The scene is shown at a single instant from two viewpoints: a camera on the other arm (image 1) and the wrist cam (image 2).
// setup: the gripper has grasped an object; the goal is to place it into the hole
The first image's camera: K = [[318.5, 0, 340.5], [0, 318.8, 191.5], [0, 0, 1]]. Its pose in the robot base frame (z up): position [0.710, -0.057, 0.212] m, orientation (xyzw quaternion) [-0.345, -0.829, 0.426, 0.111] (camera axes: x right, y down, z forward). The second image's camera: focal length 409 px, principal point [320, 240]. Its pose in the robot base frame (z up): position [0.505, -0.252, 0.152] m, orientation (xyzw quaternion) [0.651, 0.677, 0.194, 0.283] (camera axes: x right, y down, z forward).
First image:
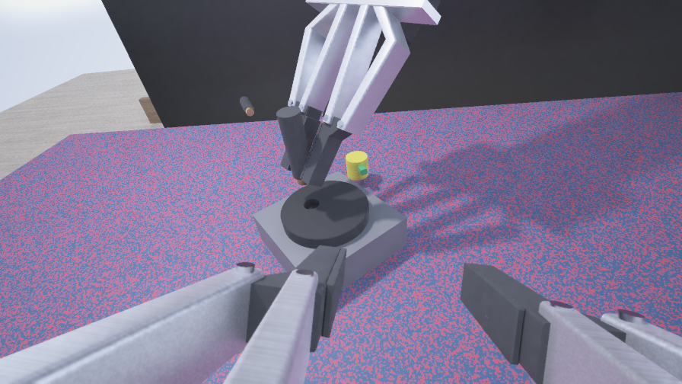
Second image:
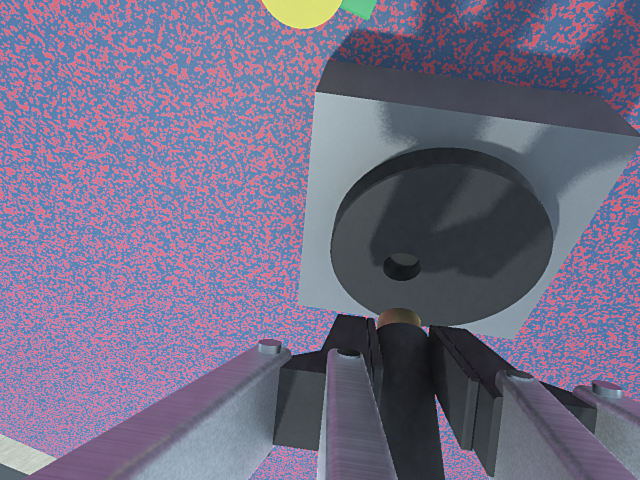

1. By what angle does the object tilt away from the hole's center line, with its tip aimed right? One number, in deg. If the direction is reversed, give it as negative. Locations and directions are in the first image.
0.8
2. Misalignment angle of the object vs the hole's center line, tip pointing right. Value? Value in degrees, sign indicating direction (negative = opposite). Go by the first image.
0.8
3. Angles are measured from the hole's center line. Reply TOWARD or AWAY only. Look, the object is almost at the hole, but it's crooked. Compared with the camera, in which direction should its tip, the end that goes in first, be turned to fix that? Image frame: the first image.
TOWARD
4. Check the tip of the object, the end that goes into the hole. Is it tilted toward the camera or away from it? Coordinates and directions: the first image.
Away from it
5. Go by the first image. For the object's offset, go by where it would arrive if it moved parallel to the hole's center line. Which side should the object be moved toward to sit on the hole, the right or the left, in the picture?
right
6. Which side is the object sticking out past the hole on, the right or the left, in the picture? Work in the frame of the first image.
left
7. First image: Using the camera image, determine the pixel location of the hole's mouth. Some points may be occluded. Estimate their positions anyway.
[311, 203]
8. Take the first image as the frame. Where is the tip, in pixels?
[304, 180]
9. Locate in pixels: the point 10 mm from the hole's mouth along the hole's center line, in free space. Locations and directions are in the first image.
[309, 194]
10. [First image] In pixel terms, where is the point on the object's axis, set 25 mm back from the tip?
[298, 154]
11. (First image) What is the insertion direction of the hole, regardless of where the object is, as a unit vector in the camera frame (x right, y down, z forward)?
[0.11, 0.78, 0.61]
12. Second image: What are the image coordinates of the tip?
[398, 320]
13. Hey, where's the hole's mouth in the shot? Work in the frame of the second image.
[401, 267]
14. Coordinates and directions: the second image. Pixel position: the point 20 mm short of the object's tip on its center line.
[401, 379]
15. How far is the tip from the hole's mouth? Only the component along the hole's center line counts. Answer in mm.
24.1 mm
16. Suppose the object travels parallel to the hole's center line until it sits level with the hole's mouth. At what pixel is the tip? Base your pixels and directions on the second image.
[397, 267]
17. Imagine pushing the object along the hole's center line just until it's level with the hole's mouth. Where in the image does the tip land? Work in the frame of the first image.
[310, 203]
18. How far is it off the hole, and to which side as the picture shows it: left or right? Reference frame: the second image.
1.5 mm to the left
